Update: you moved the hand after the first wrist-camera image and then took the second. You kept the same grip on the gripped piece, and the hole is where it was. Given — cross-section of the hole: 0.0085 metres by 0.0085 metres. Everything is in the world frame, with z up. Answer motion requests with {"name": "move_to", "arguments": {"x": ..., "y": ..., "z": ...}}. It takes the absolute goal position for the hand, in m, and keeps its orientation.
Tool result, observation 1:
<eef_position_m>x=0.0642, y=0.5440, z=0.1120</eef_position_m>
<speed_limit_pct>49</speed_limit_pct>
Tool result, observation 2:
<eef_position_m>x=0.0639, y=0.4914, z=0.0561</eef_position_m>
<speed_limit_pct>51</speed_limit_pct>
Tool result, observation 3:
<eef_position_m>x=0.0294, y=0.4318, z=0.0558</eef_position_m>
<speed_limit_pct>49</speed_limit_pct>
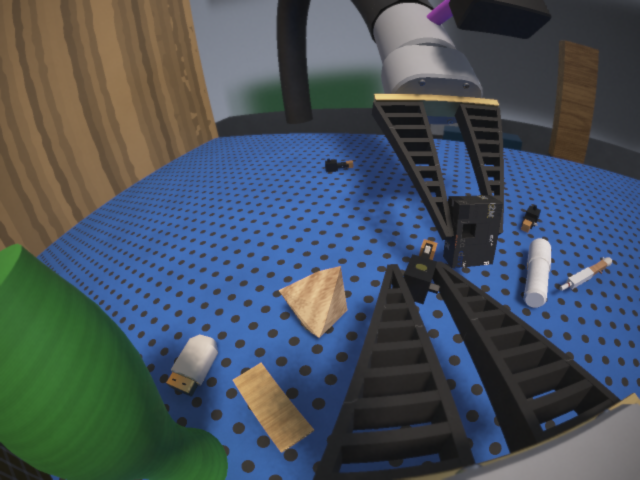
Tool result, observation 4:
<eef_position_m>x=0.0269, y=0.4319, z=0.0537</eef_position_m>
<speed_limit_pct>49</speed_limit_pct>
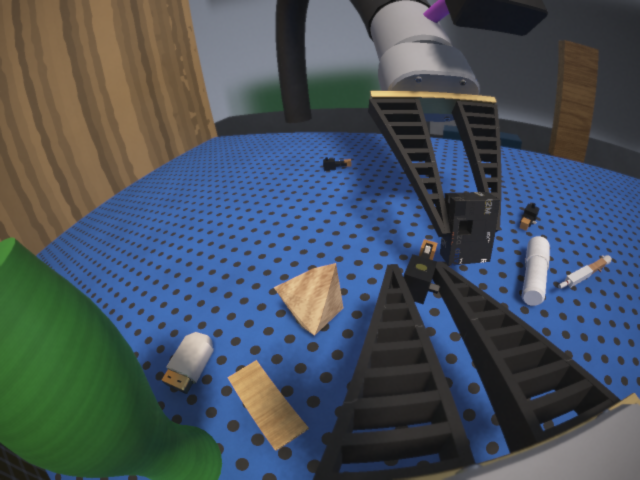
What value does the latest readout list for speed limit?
49%
